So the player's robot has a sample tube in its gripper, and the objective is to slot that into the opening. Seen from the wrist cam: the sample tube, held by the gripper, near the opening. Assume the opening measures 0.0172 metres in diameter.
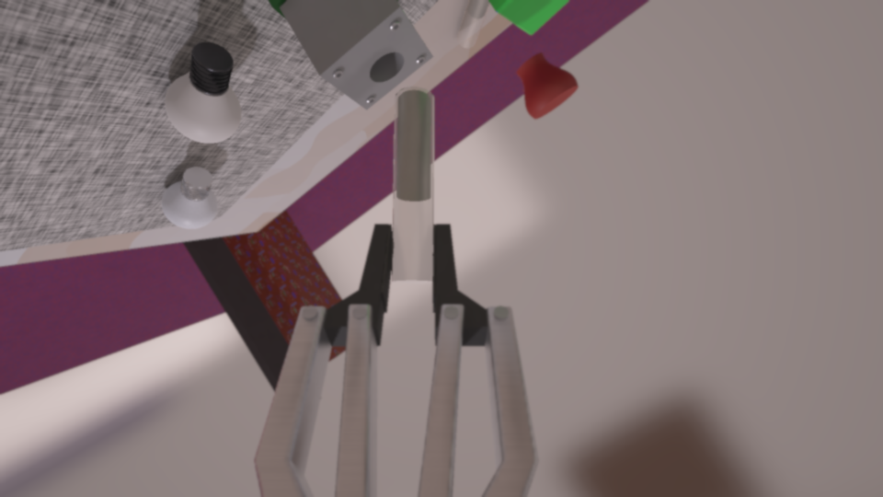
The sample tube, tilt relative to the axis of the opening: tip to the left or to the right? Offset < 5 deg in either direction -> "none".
Right
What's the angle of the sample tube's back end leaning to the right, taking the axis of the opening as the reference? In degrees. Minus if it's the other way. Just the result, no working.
-30
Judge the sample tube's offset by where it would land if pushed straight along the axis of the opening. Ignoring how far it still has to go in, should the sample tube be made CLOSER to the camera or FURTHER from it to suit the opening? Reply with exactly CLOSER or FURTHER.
FURTHER
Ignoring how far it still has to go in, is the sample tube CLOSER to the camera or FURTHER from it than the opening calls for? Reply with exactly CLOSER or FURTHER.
CLOSER
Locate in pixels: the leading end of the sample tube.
[414, 96]
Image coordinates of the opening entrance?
[387, 67]
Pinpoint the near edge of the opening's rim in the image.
[380, 57]
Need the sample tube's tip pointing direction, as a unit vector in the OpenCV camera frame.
[0.00, -0.99, 0.15]
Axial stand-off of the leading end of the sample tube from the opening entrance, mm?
24.3 mm
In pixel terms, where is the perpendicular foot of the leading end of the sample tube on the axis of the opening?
[414, 111]
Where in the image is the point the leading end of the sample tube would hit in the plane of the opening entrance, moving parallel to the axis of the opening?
[385, 49]
